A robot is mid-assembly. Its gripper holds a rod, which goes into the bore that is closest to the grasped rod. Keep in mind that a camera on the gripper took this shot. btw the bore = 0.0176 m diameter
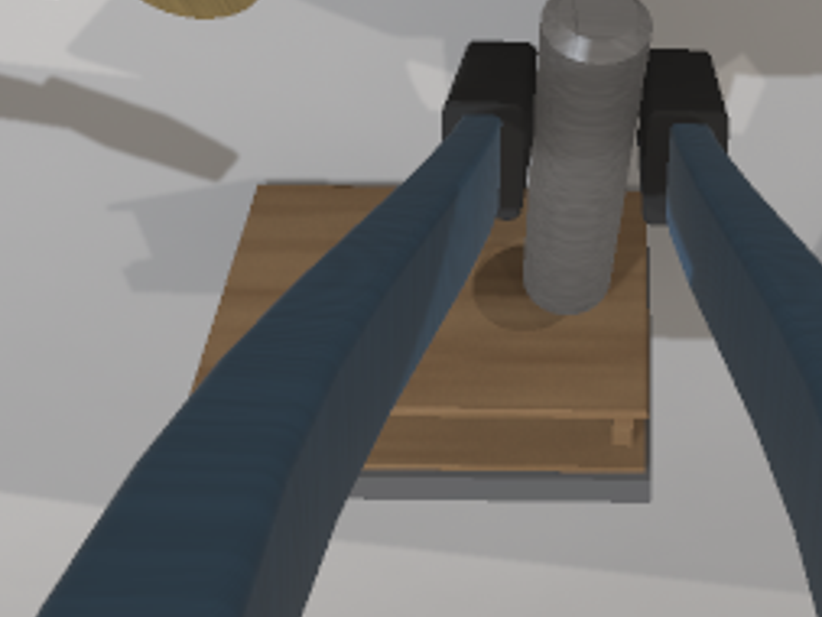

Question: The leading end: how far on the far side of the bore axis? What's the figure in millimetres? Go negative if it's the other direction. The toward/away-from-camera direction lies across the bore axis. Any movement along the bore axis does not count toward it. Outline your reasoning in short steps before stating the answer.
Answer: Leading end at (566, 282), bore at (527, 283)
Gap along the axis ≈ 0.6 mm
Pushed straight in, it lands at (566, 284)
Its miss has a component of 4.0 px towards the camera
Scale that way ≈ 5.32 px/mm
Offset = 4.0 / 5.32 = 0.8 mm
Answer: -0.8
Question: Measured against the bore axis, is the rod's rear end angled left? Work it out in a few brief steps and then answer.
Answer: Leading end at (566, 282)
50 mm back along its center line: (590, 76)
If it were straight, that would be at (560, 56)
The difference has a component of 28.3 px right
At about 7.72 px/mm, that's 28.3 / 7.72 = 3.7 mm
Its rear end leans asin(3.7 / 50) = 4° that way, so its leading end points left
Answer: No
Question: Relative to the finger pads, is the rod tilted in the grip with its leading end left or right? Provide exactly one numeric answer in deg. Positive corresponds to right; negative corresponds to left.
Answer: -3
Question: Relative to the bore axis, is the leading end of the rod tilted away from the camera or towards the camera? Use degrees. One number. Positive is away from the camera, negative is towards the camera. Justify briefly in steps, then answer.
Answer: Leading end at (566, 282)
50 mm back along its center line: (590, 76)
If it were straight, that would be at (560, 56)
The difference has a component of 19.2 px towards the camera
At about 5.44 px/mm, that's 19.2 / 5.44 = 3.5 mm
Its rear end leans asin(3.5 / 50) = 4° that way, so its leading end points away from the camera
Answer: 4
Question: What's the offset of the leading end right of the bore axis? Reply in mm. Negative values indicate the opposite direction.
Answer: 6.2
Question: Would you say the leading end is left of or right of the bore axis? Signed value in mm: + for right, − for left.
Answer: 6.2
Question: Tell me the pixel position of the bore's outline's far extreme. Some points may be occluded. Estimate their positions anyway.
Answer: (526, 238)
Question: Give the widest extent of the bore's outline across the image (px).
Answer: 110
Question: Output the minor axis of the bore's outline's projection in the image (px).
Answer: 92
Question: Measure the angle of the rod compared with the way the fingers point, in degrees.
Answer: 60
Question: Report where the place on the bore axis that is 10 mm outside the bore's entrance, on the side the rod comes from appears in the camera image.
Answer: (524, 244)
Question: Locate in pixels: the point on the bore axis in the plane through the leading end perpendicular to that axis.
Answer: (527, 280)
